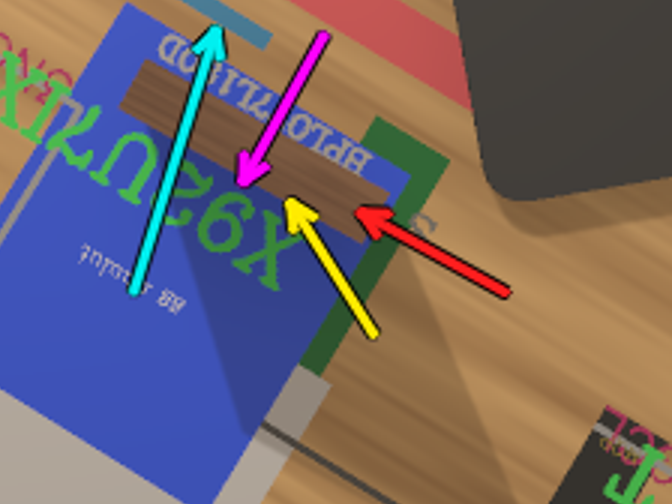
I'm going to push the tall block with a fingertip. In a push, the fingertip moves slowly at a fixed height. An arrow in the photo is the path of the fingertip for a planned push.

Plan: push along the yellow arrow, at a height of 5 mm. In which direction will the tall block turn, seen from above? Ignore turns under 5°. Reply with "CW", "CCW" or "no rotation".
CCW
